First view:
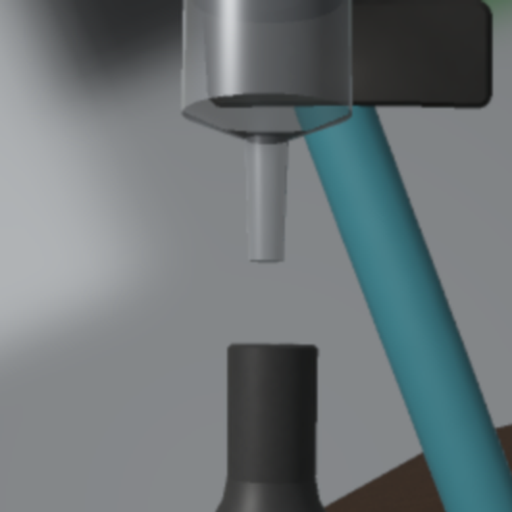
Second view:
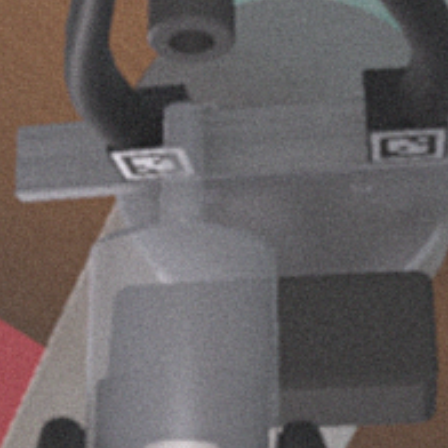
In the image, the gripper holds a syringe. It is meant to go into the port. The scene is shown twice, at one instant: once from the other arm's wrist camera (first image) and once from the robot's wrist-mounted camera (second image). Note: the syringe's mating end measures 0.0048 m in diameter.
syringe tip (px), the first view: (266, 261)
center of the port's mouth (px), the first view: (272, 343)
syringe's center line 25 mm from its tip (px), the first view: (267, 44)
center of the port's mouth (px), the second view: (191, 42)
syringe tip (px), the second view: (183, 110)
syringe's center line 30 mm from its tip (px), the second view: (182, 383)
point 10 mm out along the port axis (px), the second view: (192, 121)
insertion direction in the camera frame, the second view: [0.02, -0.94, 0.33]
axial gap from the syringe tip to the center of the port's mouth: 9.2 mm
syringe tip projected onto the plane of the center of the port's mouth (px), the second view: (183, 38)
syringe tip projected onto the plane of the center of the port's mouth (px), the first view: (265, 343)

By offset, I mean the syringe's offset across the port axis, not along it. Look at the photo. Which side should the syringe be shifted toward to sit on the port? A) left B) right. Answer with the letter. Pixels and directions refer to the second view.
B

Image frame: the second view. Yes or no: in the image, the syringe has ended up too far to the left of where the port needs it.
Yes

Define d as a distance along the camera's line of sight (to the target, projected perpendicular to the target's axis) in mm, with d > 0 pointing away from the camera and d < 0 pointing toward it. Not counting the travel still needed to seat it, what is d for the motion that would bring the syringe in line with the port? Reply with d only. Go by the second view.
0.8

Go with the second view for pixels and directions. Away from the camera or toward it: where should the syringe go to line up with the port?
Away from it

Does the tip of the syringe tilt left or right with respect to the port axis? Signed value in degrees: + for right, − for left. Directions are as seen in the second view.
0.0
